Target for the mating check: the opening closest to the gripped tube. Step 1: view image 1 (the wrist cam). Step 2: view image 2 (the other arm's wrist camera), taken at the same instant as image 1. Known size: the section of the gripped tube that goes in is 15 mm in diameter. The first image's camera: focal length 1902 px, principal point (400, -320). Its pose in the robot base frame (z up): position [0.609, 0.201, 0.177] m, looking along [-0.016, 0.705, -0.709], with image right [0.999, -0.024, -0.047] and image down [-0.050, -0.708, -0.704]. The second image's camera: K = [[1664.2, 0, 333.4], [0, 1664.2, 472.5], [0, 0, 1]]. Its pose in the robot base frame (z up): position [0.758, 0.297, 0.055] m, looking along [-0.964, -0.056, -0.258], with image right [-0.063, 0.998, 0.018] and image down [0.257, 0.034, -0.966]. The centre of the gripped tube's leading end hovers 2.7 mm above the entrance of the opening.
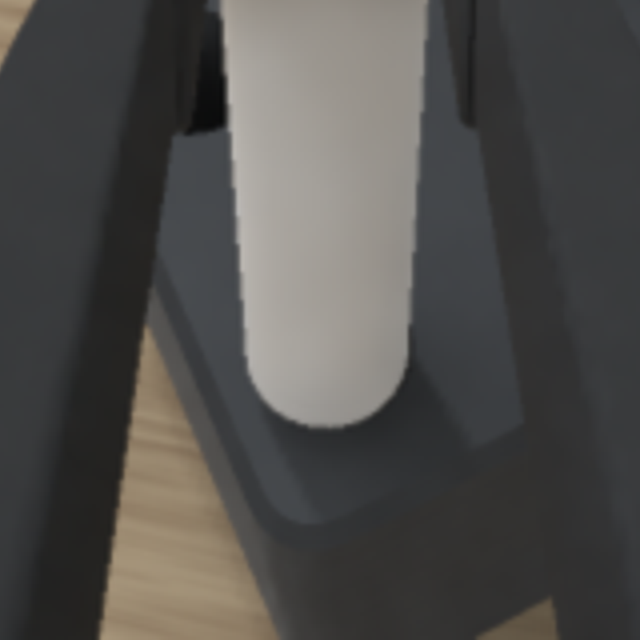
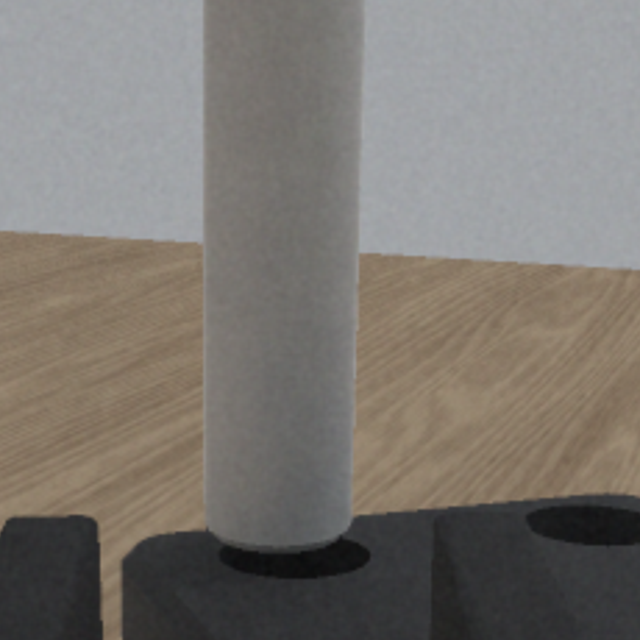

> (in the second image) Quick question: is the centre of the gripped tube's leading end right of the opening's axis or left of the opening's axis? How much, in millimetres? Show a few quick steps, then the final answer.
Bottom at (277, 528), opening at (294, 554)
Gap along the axis ≈ 2.7 mm
Pushed straight in, it lands at (277, 553)
Its miss has a component of 17.3 px left
Scale that way ≈ 9.77 px/mm
Offset = 17.3 / 9.77 = 1.8 mm
Answer: Left, 1.8 mm
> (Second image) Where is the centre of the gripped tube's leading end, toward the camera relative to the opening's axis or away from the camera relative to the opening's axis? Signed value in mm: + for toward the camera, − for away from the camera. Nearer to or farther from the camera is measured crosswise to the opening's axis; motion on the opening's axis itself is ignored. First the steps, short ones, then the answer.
The second image: bottom at (277, 528), opening at (294, 554)
The first image: bottom at (327, 353), opening at (331, 347)
Let g be the gap along the axis, d the offset away from the second image's camera, and s the offset to the right in the second image
s ≈ -1.8 mm
In the second image it looks 2.7 mm out along the axis: 0.95 g + 0.31 d = 2.7
In the first image it looks -0.5 mm across the axis (right is positive): -1.0 d + 0.06 s = -0.5
Solving: g = 2.7 mm, d = 0.4 mm
Answer: -0.4
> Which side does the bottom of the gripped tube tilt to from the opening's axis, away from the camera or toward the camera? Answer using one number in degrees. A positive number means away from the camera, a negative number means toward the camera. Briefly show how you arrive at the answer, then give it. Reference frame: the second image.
If it were straight, the gripped tube would be seen about 73° from end-on
It's seen about 69° from end-on
Its top leans 73 - 69 = 4° toward the camera, so its bottom points away from the camera
Answer: 4
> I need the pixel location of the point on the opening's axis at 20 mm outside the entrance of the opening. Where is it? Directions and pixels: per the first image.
(315, 244)
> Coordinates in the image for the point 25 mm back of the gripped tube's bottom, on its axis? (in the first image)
(326, 215)
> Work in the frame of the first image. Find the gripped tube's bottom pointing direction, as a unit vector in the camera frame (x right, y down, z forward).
[-0.02, 0.71, 0.70]
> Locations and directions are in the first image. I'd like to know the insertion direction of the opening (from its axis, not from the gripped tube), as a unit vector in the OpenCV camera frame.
[0.05, 0.70, 0.71]
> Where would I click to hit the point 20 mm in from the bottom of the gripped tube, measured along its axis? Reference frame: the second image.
(280, 337)
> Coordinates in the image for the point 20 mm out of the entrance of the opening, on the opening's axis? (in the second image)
(296, 362)
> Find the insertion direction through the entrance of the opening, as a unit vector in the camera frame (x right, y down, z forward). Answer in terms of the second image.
[-0.02, 0.97, 0.26]
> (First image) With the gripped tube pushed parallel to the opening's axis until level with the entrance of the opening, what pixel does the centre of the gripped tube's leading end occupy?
(329, 366)
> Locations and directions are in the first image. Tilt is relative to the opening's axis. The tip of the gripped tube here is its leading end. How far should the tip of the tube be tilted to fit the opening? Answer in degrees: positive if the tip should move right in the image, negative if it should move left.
+4°
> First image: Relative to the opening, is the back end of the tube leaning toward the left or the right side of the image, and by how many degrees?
Toward the right side, 4 degrees
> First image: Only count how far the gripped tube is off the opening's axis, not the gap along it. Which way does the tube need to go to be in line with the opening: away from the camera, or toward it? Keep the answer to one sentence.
It needs to go away from the camera.
